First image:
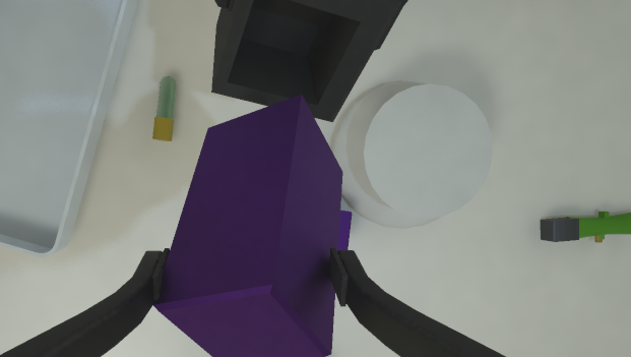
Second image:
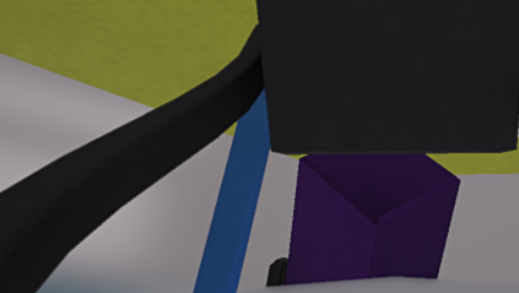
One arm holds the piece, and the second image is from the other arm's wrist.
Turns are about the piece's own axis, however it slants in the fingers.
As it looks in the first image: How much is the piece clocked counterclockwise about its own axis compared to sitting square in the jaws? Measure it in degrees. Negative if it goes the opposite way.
+29
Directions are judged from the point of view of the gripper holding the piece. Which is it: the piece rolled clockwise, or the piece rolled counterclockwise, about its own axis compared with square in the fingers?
Counterclockwise
